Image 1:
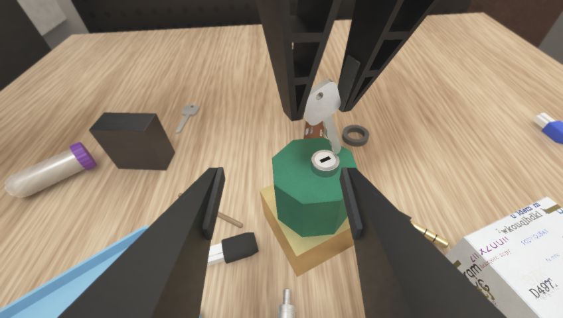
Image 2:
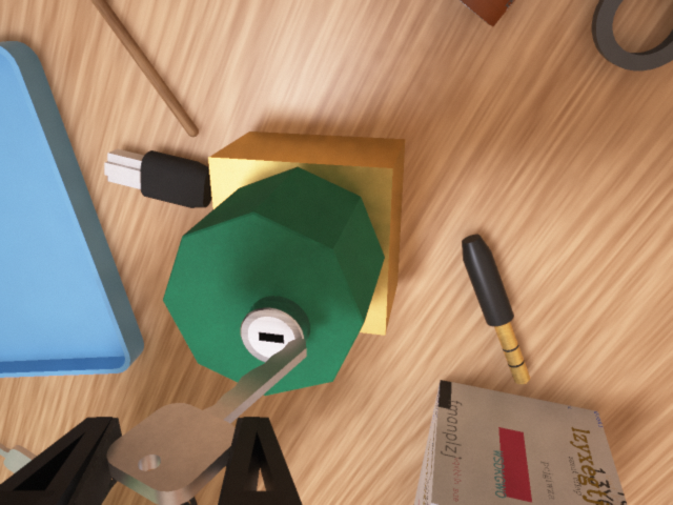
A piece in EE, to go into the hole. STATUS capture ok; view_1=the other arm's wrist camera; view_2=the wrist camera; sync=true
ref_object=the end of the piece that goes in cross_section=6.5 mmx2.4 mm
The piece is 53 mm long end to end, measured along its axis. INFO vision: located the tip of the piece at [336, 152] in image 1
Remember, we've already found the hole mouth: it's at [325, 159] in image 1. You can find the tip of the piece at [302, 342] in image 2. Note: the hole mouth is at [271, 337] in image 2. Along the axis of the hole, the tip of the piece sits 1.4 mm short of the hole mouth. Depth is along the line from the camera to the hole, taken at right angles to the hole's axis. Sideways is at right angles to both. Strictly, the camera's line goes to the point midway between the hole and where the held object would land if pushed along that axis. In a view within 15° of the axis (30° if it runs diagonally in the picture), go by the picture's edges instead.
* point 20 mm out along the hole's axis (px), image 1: [327, 134]
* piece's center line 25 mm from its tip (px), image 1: [328, 126]
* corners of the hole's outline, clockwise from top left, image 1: [319, 160], [328, 156], [331, 158], [321, 163]
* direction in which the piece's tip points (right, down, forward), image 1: [0.33, 0.54, 0.77]
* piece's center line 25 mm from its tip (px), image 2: [236, 397]
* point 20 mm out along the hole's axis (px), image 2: [243, 386]
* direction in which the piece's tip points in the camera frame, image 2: [0.51, -0.34, 0.79]
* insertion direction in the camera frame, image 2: [0.21, -0.41, 0.89]
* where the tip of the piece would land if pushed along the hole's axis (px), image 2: [303, 339]
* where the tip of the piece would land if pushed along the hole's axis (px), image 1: [336, 153]
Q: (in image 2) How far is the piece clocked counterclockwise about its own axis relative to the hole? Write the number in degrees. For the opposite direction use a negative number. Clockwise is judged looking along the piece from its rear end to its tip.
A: 0
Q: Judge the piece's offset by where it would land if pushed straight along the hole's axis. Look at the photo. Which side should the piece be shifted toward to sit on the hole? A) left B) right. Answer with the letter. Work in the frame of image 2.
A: A
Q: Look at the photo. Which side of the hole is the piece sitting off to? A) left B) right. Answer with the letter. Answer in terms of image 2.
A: B
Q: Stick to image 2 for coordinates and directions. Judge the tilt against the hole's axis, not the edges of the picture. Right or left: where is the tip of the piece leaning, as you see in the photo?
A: right
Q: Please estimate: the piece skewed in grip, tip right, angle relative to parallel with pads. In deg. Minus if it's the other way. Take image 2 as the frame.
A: 31
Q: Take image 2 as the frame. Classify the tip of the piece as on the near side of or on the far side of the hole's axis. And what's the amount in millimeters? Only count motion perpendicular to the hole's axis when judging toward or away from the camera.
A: 4.2 mm to the near side
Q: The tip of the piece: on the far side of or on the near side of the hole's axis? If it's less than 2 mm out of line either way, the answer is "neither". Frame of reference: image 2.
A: near side
